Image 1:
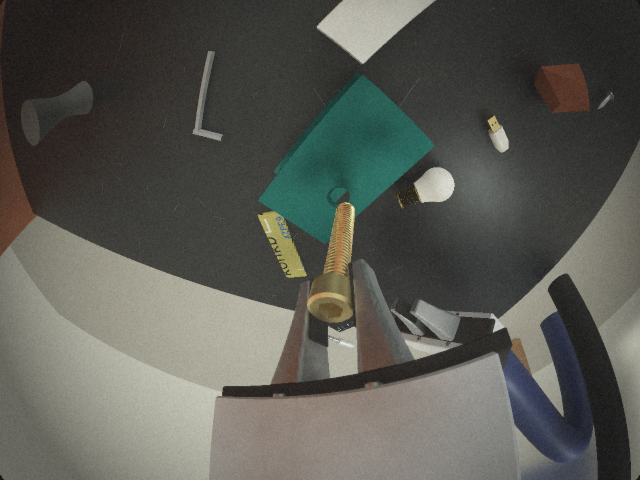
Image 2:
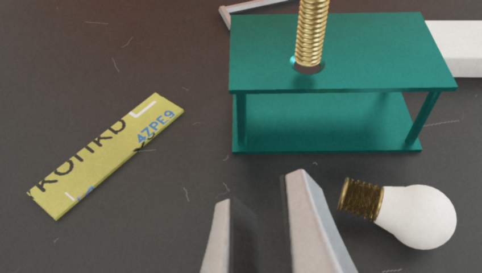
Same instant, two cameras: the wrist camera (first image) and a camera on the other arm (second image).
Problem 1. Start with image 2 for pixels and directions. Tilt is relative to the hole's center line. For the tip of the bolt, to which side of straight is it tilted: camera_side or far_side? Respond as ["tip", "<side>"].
["tip", "camera_side"]
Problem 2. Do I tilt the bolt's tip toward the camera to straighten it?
No.
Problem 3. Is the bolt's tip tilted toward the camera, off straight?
Yes.
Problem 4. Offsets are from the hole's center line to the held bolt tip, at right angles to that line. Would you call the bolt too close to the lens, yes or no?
Yes
